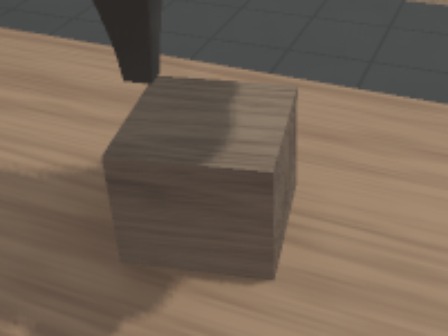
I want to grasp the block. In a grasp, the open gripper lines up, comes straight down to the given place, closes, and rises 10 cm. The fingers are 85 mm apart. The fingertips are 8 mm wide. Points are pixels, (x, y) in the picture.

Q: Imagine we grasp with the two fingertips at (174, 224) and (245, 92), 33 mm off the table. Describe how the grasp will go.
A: It's held firmly, and lifts cleanly.
